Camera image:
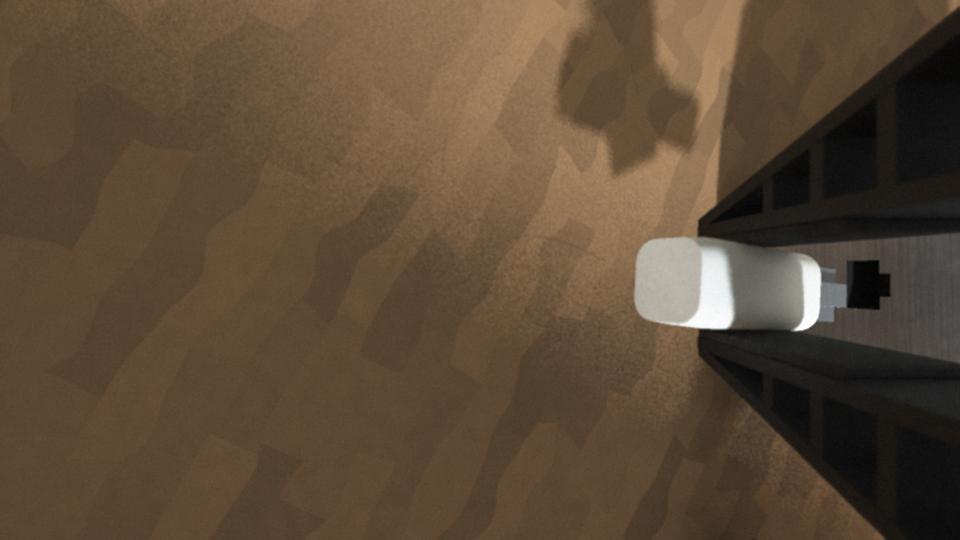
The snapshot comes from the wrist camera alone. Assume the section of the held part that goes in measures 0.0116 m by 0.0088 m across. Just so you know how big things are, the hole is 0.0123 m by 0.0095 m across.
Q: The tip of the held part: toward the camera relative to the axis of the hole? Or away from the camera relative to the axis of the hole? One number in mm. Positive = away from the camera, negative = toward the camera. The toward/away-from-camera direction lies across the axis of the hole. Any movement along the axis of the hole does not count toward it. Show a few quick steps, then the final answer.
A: Tip at (818, 295), hole at (862, 284)
Gap along the axis ≈ 22.7 mm
Pushed straight in, it lands at (873, 290)
Its miss has a component of 10.0 px toward the camera
Scale that way ≈ 4.6 px/mm
Offset = 10.0 / 4.6 = 2.2 mm
Answer: -2.2
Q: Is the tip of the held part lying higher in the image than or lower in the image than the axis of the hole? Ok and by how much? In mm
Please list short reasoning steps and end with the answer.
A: Tip at (818, 295), hole at (862, 284)
Gap along the axis ≈ 22.7 mm
Pushed straight in, it lands at (873, 290)
Its miss has a component of 6.7 px down in the image
Scale that way ≈ 4.04 px/mm
Offset = 6.7 / 4.04 = 1.7 mm
Answer: Lower, 1.7 mm
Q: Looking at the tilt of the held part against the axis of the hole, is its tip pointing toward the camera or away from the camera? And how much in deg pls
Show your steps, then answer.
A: Tip at (818, 295)
50 mm back along its center line: (673, 280)
If it were straight, that would be at (654, 308)
The difference has a component of 20.5 px toward the camera
At about 4.29 px/mm, that's 20.5 / 4.29 = 4.8 mm
Its tail end leans asin(4.8 / 50) = 6° that way, so its tip points away from the camera
Answer: Away, 6 degrees
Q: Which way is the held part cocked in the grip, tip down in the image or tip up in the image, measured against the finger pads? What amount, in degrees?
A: Down, 4 degrees
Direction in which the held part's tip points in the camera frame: [0.86, 0.08, 0.50]
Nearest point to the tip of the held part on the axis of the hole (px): (807, 288)
